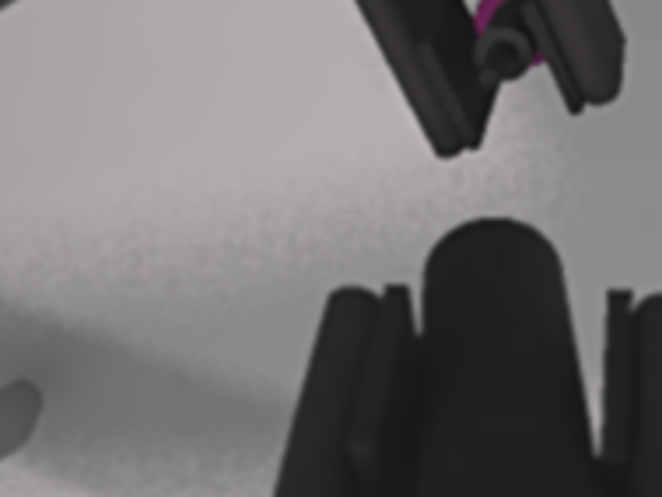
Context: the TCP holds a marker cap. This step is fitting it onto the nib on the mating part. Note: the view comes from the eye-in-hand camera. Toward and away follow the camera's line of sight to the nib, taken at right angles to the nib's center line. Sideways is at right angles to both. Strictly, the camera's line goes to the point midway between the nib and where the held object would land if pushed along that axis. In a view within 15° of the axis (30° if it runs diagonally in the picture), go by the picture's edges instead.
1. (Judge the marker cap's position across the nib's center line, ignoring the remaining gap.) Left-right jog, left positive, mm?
9 mm
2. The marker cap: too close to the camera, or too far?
Too far
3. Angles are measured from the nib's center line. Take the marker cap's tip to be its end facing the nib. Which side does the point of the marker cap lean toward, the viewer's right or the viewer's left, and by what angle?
The viewer's left, 11°
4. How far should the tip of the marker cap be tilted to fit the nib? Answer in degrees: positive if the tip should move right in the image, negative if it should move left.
+11°
